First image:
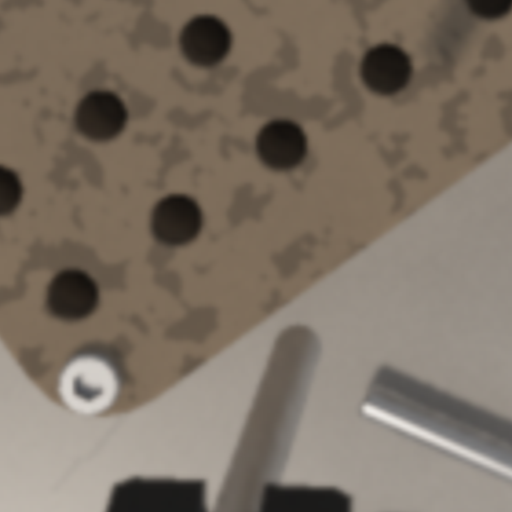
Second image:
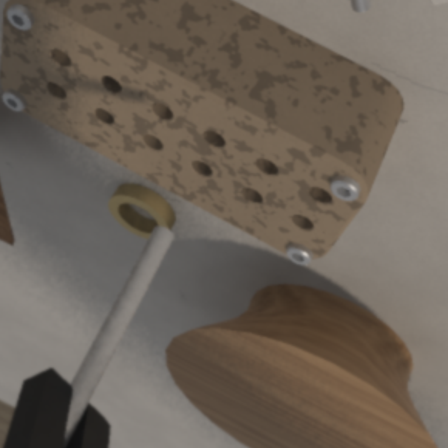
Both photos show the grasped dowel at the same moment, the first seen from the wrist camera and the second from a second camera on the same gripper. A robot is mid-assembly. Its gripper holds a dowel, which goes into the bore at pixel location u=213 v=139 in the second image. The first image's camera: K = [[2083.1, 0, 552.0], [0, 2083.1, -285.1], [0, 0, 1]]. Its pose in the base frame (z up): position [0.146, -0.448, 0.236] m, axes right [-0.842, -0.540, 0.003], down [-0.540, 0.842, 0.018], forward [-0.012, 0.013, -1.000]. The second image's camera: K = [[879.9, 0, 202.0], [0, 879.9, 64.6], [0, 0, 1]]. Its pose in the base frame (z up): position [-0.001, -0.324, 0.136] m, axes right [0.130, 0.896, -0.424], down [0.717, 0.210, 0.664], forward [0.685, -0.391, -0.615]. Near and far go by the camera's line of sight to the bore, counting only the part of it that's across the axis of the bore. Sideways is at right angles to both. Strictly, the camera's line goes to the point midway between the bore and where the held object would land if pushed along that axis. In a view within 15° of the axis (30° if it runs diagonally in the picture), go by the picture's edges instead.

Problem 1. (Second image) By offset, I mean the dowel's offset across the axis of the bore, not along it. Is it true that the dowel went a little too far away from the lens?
No
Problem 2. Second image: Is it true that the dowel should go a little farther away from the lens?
Yes
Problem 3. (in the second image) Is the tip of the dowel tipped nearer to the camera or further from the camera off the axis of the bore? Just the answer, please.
Further
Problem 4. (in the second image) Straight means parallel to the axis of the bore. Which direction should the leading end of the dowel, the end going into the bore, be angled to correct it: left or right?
right
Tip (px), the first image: [298, 346]
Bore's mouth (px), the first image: [281, 144]
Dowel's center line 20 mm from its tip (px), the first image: [265, 443]
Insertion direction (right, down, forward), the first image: [0.00, -0.02, 1.00]
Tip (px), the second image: [164, 231]
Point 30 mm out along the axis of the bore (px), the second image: [150, 248]
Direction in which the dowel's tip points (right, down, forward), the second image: [0.39, -0.66, 0.65]
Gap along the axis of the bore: 31.4 mm
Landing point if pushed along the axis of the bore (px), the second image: [232, 114]
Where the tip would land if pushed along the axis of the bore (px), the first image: [335, 246]
